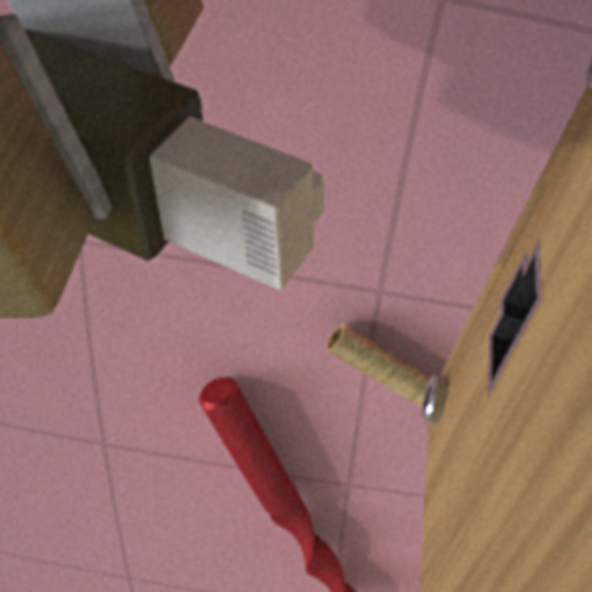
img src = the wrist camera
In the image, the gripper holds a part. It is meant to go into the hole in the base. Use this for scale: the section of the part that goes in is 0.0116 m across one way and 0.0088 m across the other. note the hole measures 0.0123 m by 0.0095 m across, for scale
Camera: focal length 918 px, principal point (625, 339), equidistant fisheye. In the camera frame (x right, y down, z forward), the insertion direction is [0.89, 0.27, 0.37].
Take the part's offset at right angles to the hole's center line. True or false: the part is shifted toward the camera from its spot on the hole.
True
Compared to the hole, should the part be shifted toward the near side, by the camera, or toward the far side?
Toward the far side, 2.0 mm.
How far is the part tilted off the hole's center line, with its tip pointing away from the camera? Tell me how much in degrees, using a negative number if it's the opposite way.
-22
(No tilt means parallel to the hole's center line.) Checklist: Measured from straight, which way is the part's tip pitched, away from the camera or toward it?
The tip is pitched 22° toward the camera.
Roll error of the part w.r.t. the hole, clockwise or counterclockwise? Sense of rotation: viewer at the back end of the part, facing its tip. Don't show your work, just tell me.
clockwise
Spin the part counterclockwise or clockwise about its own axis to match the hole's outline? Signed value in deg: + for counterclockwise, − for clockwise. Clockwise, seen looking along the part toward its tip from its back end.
13
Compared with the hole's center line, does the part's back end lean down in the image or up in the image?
up
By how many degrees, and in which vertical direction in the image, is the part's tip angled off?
5° down
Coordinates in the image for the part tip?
(297, 229)
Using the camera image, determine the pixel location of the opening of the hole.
(513, 318)
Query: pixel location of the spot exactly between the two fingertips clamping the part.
(83, 150)
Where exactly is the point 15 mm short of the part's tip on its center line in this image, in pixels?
(174, 178)
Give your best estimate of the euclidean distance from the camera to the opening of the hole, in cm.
9.5 cm
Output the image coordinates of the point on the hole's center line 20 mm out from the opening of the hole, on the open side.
(326, 263)
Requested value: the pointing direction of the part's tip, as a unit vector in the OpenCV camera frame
[0.93, 0.37, -0.01]
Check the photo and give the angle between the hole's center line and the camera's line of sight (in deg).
75
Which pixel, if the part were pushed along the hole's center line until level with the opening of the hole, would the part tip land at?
(524, 298)
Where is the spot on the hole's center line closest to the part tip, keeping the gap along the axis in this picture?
(290, 252)
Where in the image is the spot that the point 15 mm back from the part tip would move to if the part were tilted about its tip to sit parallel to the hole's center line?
(151, 185)
